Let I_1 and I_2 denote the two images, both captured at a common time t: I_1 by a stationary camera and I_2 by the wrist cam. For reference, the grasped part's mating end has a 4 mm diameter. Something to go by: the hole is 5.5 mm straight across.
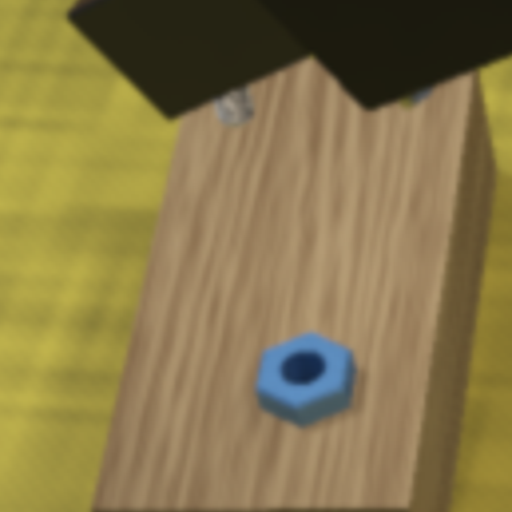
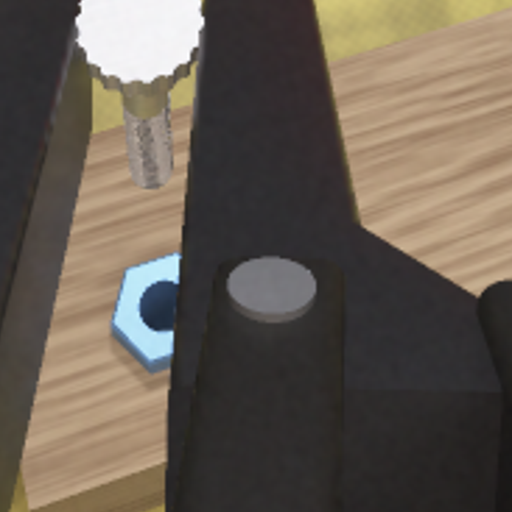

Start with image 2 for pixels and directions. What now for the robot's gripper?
It's lined up and straight, so push it straight in.
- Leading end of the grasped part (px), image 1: (237, 114)
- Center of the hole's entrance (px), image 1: (303, 367)
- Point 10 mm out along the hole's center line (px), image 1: (287, 309)
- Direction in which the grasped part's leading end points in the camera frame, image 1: [0.05, 0.65, 0.76]
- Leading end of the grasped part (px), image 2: (151, 168)
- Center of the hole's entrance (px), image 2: (163, 306)
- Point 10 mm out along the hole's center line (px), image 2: (161, 276)
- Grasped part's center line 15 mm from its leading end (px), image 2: (146, 99)
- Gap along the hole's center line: 40.7 mm
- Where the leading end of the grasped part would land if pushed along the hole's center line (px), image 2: (162, 307)
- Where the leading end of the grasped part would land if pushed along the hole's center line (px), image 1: (304, 369)
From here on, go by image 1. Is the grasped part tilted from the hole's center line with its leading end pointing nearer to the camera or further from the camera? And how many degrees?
Hard to tell from this view: somewhere between 24° nearer and 5° further. A closer look or another angle would help.
